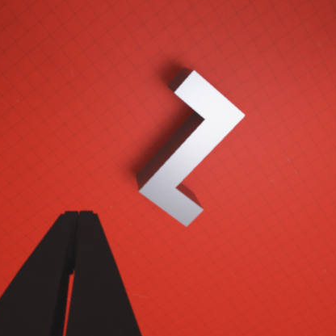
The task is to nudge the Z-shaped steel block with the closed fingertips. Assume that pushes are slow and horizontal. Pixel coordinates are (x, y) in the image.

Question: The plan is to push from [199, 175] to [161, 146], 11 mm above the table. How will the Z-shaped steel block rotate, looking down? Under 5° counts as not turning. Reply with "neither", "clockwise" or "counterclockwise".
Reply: clockwise
